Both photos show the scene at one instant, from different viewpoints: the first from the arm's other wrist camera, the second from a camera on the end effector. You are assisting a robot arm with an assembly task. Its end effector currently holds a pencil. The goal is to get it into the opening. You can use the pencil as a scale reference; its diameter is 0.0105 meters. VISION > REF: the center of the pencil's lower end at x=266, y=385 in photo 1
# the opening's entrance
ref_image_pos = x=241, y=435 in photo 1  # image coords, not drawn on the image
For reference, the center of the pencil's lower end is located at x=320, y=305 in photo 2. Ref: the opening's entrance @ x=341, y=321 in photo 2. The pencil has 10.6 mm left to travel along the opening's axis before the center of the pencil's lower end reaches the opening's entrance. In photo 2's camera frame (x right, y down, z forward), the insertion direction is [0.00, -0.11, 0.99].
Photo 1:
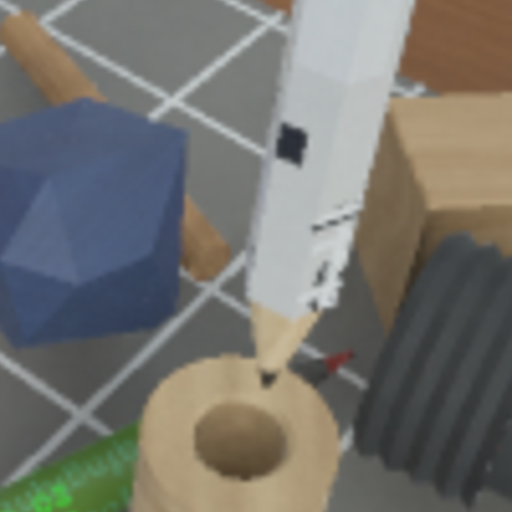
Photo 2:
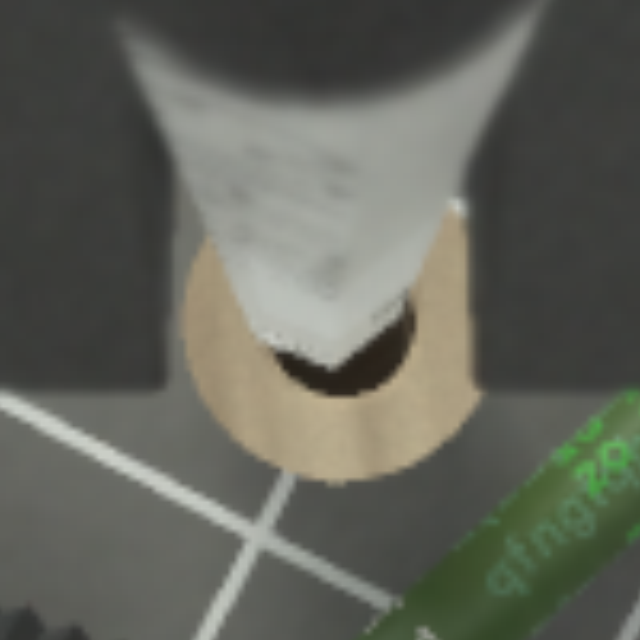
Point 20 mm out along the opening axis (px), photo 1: x=264, y=325
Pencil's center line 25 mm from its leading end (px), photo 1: x=300, y=231
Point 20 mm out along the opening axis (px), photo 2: x=343, y=302
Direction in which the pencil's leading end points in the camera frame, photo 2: [0.00, -0.11, 0.99]
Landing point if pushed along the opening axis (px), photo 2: x=320, y=315
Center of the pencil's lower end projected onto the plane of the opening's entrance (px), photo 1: x=253, y=441
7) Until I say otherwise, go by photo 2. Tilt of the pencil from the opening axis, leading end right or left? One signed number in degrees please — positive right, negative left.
0
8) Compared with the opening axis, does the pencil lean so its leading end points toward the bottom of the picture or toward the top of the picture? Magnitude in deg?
0°
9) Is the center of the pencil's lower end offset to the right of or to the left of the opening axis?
Left
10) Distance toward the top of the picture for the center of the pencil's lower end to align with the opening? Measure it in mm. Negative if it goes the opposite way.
-0.4
